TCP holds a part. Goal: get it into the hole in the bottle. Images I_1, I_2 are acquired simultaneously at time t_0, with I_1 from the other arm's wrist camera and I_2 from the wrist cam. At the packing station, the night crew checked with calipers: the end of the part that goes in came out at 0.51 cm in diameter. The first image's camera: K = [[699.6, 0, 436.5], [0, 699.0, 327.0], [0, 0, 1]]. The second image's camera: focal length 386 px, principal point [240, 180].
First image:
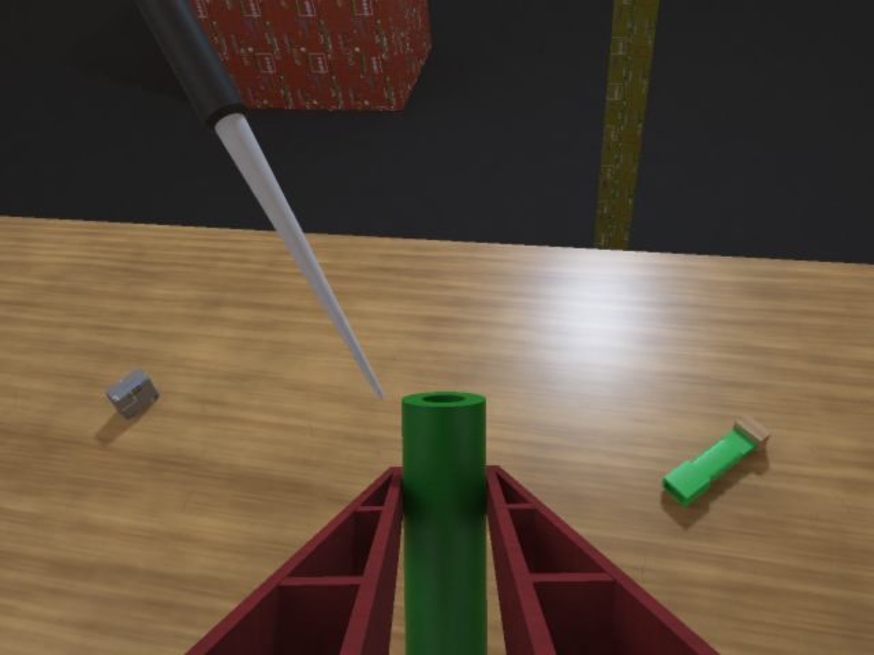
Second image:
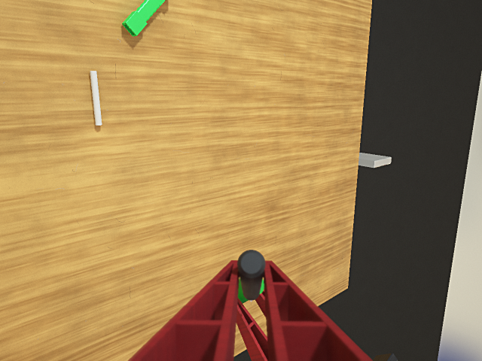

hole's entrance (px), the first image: [443, 398]
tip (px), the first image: [382, 397]
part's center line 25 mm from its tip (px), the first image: [304, 257]
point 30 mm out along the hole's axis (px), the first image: [441, 211]
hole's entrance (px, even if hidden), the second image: [254, 283]
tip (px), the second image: [251, 300]
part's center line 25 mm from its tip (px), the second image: [251, 296]
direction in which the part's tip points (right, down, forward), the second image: [0.02, 0.37, 0.93]
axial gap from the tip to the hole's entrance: 1.4 mm
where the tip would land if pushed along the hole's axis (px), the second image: [250, 301]
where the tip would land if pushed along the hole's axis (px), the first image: [382, 406]
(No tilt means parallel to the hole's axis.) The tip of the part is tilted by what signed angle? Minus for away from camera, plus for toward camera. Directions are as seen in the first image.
+11.6°
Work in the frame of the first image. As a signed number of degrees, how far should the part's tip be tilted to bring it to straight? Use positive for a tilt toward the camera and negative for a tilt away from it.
-11.6°
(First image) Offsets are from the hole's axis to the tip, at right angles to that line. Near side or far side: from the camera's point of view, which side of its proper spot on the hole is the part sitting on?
Near side
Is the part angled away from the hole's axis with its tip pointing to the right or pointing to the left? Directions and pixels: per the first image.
right
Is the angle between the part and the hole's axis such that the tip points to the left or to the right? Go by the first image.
right
